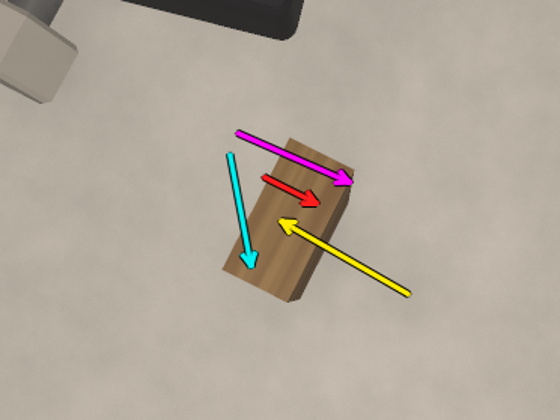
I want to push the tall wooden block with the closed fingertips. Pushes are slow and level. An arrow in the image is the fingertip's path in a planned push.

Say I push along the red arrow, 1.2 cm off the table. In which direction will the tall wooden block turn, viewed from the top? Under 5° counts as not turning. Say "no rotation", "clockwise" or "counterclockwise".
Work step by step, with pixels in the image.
The push goes from [264, 177] to [316, 203].
In the image, it goes mostly right.
The center of mass is at [295, 231]. Projected to the push's height, it's at [299, 238].
The push's line passes above the center of mass.
Pushing right, above the center of mass, turns it clockwise.
Answer: clockwise
